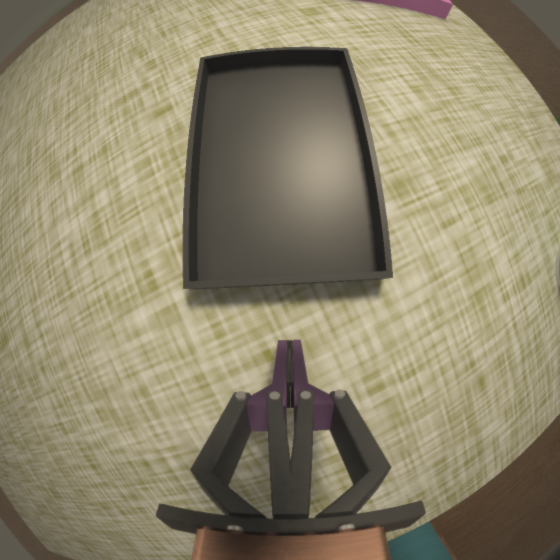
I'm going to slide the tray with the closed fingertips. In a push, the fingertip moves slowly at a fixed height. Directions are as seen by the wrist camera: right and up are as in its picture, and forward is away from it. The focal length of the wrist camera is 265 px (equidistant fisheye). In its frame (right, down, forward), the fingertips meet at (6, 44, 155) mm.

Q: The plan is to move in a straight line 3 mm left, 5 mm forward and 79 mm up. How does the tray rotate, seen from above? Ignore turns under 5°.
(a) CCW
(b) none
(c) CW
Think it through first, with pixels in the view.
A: The push goes from (289, 353) to (283, 223).
In the view, it goes mostly up.
The center of mass is at (280, 144).
The push's line passes through the center of mass.
Pushing up, through the center of mass, slides it with almost no turn.
Answer: b
